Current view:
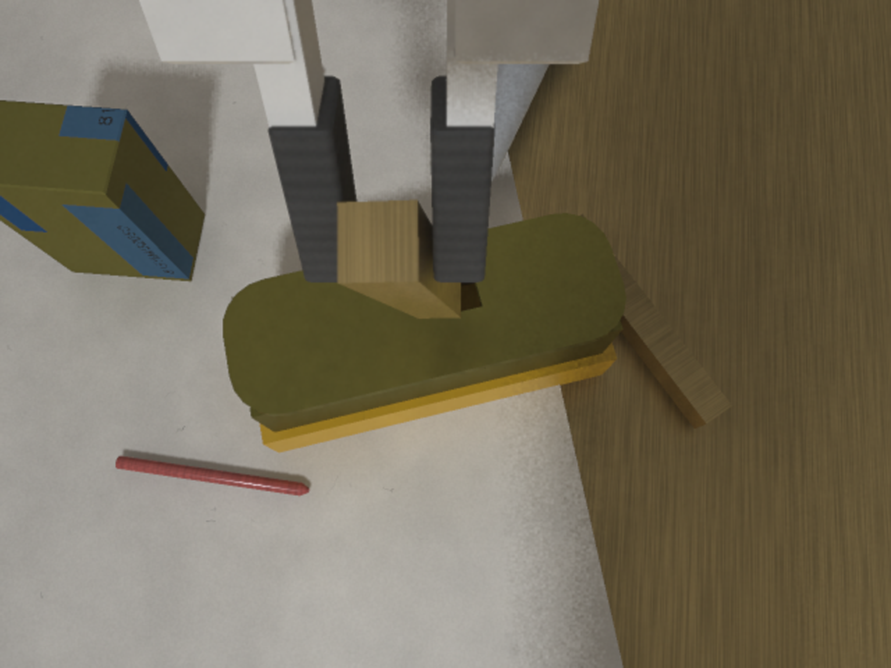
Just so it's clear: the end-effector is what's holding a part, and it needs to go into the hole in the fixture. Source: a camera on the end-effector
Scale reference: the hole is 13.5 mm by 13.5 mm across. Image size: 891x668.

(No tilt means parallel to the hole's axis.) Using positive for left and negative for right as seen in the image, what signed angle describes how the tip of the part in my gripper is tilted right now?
-5°

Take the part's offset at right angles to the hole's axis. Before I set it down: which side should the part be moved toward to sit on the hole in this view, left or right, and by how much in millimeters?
Right, 4.8 millimeters

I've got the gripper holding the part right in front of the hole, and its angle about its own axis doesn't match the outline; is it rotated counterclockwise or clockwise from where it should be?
It's rotated 14° clockwise from where it should be.

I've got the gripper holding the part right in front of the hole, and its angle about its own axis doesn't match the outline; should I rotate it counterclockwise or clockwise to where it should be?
Rotate it 14° counterclockwise.

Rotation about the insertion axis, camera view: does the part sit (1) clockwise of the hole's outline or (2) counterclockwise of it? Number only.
1

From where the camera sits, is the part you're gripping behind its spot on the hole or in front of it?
In front

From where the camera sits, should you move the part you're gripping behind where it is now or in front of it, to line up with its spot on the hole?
Behind

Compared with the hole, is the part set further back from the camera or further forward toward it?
Further forward

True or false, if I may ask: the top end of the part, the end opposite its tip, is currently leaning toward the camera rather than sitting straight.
True

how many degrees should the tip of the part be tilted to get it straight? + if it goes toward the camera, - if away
+15°

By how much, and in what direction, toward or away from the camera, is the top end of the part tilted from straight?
15° toward the camera
